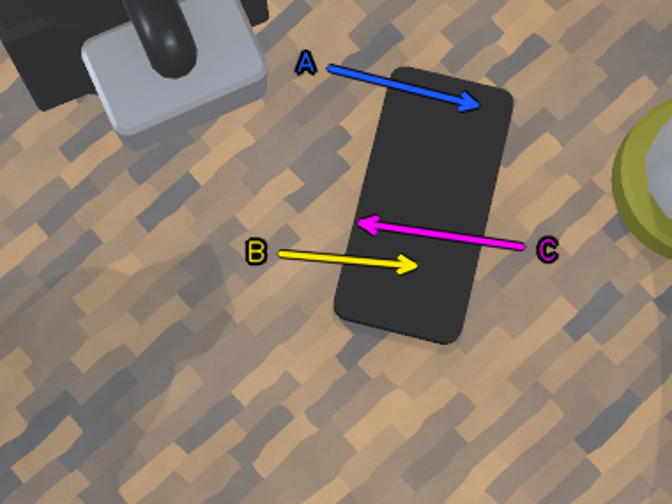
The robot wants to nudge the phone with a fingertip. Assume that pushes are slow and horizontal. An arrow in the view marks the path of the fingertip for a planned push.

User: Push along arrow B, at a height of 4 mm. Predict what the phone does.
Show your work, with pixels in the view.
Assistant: The push goes from [280, 253] to [414, 265].
In the view, it goes mostly right.
The center of mass is at [424, 203].
The push's line passes below the center of mass.
Pushing right, below the center of mass, turns it counterclockwise.
Answer: It slides, and turns counterclockwise by about 25° (seen from above).
